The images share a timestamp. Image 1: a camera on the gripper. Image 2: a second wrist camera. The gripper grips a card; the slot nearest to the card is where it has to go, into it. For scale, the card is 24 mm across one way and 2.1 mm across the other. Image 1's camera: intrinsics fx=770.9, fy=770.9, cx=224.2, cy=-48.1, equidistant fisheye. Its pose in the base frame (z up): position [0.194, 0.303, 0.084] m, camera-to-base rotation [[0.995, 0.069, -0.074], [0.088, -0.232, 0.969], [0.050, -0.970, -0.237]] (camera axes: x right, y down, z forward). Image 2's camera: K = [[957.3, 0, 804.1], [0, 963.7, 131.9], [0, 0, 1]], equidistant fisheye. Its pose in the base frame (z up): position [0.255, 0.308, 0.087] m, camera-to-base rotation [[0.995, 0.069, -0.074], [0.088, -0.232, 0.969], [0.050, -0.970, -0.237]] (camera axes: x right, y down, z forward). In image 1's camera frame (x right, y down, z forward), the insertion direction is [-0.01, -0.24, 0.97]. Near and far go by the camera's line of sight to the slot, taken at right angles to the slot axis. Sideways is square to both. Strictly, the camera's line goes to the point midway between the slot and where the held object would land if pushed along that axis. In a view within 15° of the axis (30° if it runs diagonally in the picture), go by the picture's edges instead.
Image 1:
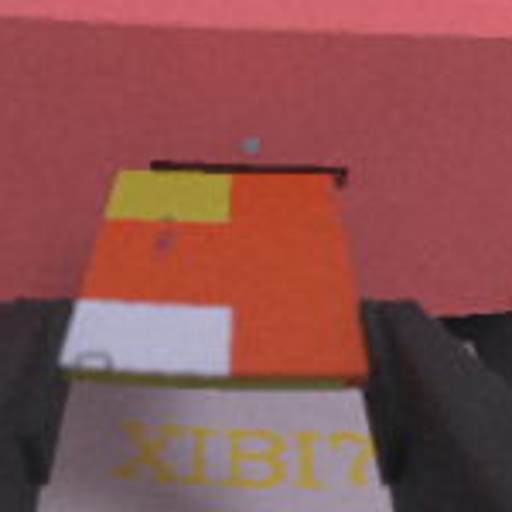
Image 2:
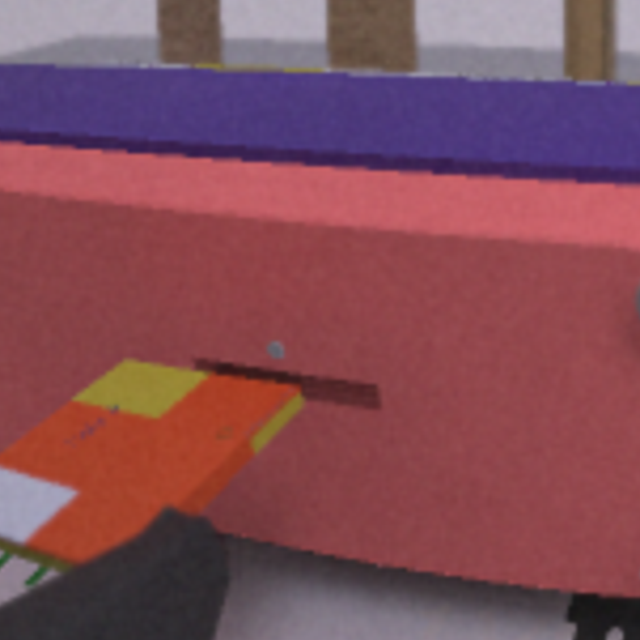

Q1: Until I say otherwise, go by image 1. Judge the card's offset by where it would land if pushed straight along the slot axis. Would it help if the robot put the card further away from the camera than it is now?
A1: Yes
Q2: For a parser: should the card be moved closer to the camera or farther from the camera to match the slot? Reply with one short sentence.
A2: It should be moved farther from the camera.
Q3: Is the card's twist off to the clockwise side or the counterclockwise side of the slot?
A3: counterclockwise
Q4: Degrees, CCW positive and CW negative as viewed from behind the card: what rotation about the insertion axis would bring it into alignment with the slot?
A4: -2.4°
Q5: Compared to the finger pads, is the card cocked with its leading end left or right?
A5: right
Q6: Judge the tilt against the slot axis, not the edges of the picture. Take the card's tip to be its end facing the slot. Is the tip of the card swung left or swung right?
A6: It's swung right.
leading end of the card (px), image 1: [225, 180]
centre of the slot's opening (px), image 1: [249, 175]
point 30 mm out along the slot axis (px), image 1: [260, 333]
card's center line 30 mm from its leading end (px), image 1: [213, 365]
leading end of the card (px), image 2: [210, 381]
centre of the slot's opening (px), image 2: [282, 384]
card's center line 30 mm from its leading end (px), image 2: [31, 537]
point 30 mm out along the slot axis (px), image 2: [142, 534]
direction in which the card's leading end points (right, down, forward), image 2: [0.03, -0.23, 0.97]
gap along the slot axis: 9.5 mm
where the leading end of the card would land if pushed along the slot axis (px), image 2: [252, 342]
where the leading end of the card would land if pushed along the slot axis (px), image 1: [224, 142]
